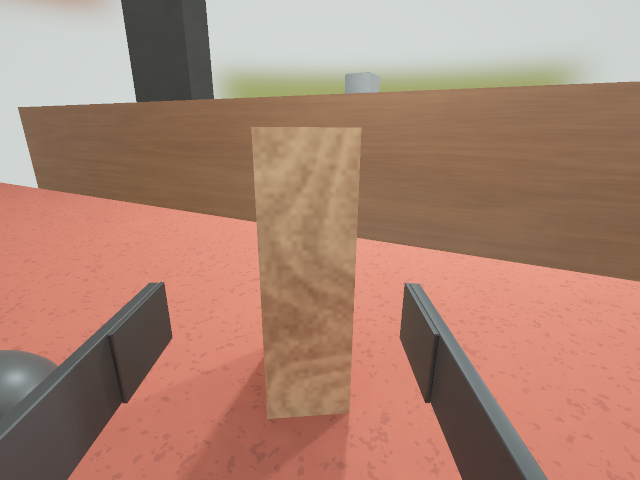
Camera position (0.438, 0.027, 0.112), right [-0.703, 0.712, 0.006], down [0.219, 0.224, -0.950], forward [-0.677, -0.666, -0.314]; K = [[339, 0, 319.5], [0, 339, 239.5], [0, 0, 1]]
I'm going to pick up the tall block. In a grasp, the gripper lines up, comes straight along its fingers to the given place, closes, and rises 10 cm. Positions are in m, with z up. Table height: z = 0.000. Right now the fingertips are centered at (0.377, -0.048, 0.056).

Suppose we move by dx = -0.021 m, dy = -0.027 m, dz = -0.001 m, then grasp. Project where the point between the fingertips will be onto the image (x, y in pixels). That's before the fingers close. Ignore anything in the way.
(283, 272)

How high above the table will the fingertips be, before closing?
0.055 m

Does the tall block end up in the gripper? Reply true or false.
true

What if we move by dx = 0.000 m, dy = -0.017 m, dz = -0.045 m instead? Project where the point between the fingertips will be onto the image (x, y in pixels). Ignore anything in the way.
(260, 394)
